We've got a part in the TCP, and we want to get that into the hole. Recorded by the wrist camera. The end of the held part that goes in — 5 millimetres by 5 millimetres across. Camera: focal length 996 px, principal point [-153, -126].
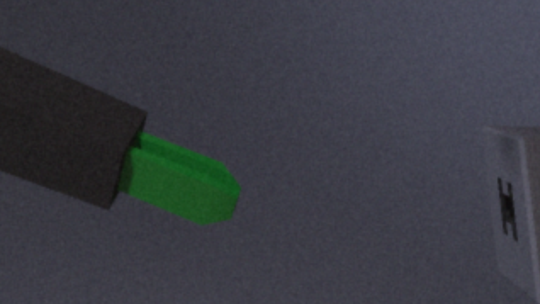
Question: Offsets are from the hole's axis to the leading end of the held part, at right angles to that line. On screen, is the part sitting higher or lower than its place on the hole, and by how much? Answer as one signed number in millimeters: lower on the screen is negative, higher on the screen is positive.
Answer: -1 mm
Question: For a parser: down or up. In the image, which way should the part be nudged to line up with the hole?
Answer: up
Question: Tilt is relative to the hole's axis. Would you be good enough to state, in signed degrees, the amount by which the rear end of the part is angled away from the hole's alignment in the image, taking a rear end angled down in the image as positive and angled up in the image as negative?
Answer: -20.5°
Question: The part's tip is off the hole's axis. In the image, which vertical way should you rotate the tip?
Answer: Up
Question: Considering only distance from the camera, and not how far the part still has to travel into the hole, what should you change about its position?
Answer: Move it closer to the camera
